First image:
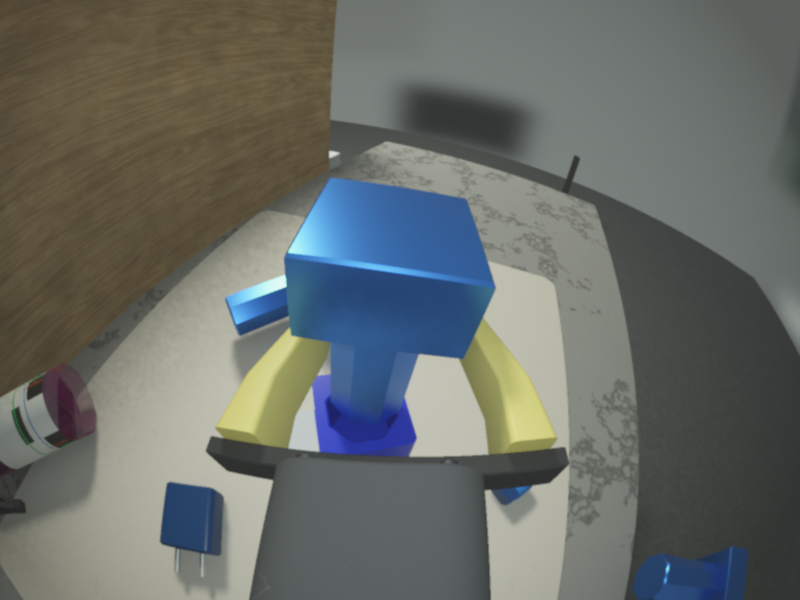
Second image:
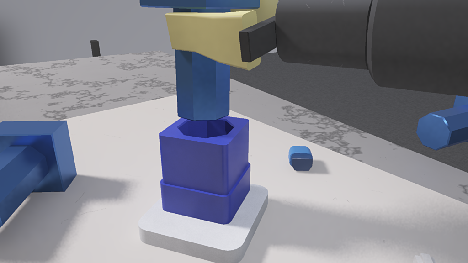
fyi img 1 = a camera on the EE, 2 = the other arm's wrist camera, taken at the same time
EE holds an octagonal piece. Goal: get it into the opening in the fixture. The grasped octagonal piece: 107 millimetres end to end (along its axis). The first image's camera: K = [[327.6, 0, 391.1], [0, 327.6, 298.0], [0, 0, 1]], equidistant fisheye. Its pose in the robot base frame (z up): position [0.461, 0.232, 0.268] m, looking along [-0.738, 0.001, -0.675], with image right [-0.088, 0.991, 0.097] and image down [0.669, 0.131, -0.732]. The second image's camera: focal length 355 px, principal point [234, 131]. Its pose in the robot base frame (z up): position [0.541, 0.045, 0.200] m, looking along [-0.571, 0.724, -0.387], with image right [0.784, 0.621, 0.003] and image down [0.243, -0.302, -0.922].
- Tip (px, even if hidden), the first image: [366, 395]
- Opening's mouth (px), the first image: [361, 408]
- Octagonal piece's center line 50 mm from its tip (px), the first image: [376, 335]
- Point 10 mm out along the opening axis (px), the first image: [361, 400]
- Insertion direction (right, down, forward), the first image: [-0.10, 0.73, 0.67]
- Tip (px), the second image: [203, 113]
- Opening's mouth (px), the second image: [206, 126]
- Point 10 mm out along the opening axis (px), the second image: [205, 113]
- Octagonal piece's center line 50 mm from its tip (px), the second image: [201, 44]
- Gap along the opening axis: 8.7 mm
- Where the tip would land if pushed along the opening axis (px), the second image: [203, 124]
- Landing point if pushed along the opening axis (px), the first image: [365, 402]
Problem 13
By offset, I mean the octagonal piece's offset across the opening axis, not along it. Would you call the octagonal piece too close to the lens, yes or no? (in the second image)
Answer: No
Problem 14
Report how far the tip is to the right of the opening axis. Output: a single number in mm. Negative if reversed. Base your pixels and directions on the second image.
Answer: -1.9
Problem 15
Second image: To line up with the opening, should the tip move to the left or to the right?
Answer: Right
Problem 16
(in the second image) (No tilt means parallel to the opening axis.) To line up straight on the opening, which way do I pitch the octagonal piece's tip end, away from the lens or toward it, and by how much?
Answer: Away from the lens, 3°
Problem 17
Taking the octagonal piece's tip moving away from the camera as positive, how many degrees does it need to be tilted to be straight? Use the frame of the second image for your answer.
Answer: 3°
